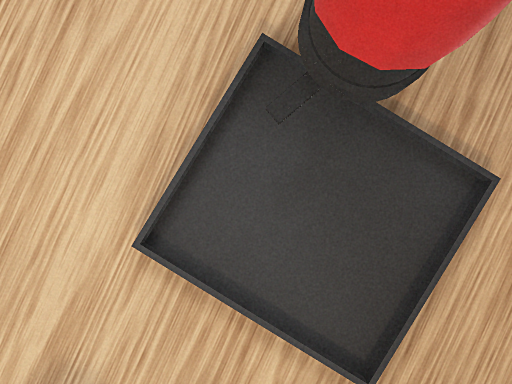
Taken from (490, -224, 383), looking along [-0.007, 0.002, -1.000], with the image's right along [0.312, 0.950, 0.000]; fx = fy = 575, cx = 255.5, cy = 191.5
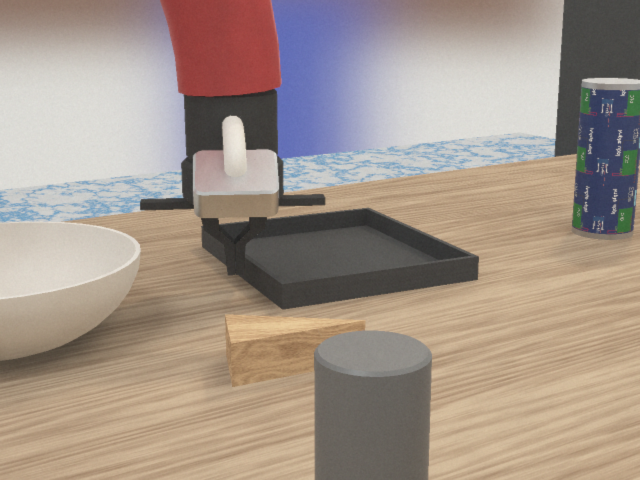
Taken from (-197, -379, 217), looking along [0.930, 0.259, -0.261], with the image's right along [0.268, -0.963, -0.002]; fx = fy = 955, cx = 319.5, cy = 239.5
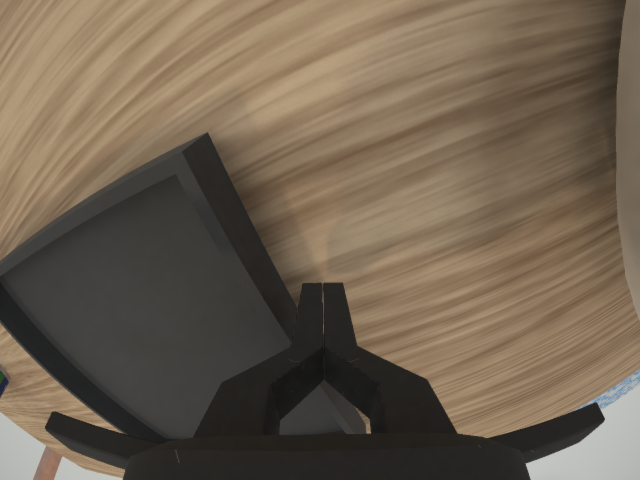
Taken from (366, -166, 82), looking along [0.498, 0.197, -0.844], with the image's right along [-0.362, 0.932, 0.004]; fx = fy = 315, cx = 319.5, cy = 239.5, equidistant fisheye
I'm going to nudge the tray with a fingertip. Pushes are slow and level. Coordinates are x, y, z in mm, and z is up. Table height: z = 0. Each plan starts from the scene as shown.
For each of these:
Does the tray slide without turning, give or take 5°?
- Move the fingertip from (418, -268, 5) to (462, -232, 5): Yes.
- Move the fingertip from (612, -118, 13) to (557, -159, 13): Yes.
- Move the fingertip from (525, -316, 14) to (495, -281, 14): No.
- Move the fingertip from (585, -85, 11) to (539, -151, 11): Yes.
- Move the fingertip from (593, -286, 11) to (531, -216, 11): Yes.
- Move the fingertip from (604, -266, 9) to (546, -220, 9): Yes.
